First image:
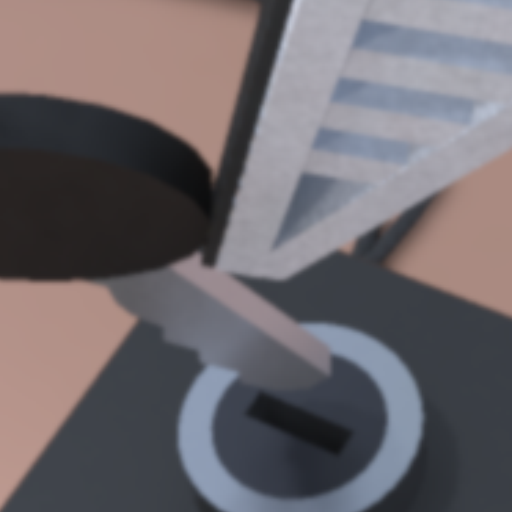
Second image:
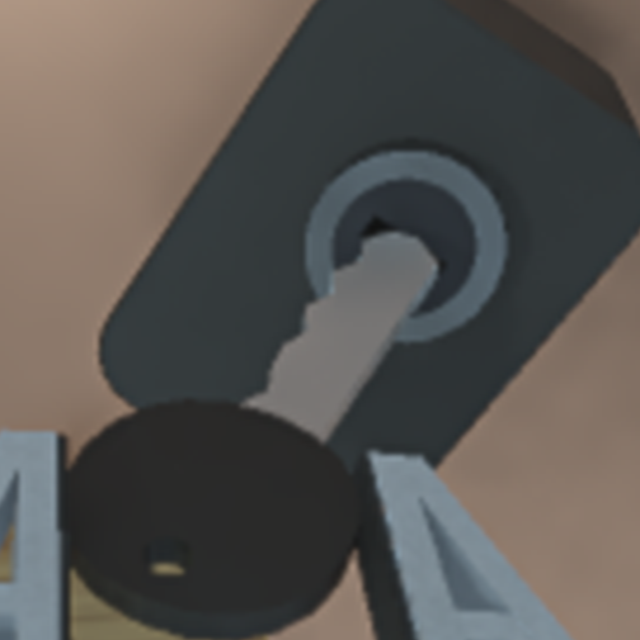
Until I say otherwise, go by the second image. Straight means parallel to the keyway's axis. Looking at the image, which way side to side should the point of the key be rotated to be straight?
Left

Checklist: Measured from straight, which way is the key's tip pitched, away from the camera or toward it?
The tip is pitched 18° toward the camera.

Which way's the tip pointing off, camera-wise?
Toward the camera.

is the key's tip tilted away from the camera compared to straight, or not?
no

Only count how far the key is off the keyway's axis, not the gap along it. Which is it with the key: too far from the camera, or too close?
Too close to the camera, 1.7 mm.

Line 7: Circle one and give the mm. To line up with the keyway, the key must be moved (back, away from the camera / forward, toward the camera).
Back, away from the camera, 1.7 mm

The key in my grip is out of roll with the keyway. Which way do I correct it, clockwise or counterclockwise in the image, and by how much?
Clockwise, by 23°.

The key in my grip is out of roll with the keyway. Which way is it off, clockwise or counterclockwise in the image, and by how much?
Counterclockwise, by 23°.
